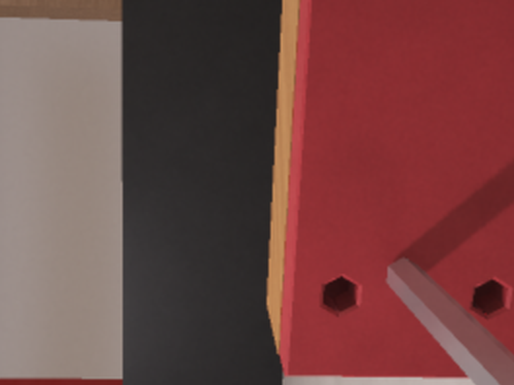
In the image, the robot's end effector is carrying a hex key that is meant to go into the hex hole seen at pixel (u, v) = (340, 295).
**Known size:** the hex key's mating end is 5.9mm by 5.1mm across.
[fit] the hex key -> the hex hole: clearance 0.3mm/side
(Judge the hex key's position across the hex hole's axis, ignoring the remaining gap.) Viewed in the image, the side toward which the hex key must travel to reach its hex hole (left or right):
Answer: Left
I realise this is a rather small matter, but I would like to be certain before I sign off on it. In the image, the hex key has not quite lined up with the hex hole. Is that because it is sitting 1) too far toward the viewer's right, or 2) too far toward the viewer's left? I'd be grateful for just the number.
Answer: 1
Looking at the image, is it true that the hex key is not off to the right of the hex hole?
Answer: No
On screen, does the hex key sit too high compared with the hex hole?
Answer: Yes
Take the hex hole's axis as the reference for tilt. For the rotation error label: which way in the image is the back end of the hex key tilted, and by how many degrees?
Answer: Right, 3°
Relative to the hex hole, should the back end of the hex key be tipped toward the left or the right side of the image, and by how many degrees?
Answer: Toward the left side, 3 degrees
